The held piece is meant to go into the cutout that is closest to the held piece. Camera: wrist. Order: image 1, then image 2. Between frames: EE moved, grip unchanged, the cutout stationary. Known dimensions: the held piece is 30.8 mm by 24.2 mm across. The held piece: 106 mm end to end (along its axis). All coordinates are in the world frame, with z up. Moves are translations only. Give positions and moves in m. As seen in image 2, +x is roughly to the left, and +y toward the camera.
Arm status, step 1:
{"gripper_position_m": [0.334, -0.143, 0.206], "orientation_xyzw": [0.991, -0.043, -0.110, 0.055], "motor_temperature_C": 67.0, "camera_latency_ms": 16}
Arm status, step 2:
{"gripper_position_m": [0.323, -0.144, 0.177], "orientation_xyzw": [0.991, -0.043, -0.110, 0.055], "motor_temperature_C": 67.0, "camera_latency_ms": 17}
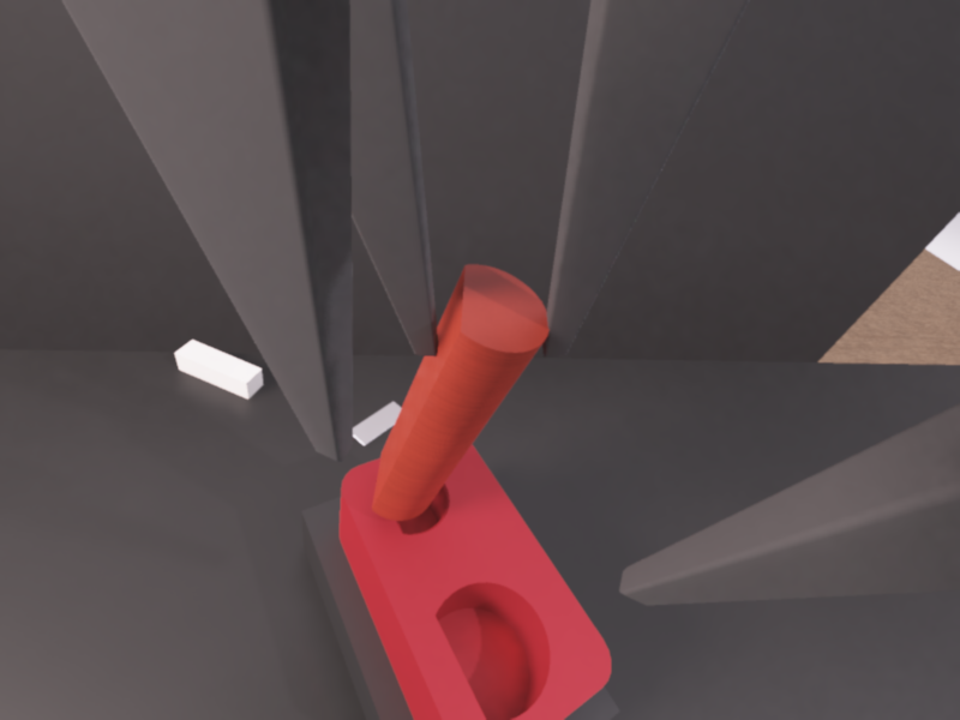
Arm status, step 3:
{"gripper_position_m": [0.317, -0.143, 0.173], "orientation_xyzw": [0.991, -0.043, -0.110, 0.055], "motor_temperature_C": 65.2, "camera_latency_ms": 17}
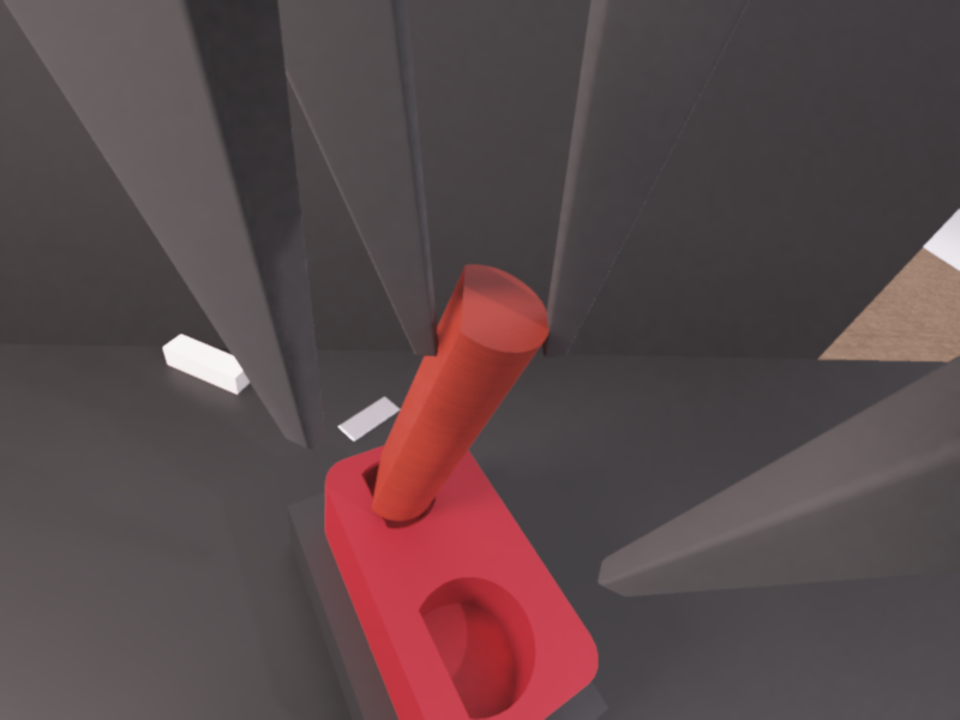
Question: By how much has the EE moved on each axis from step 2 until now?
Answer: [-0.006, 0.001, -0.004]
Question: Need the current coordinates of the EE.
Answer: [0.317, -0.143, 0.173]
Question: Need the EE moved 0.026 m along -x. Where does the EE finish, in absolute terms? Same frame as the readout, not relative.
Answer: [0.291, -0.143, 0.173]
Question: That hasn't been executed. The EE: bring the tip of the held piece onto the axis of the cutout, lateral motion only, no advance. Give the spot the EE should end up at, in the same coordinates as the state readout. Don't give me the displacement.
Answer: [0.317, -0.142, 0.173]
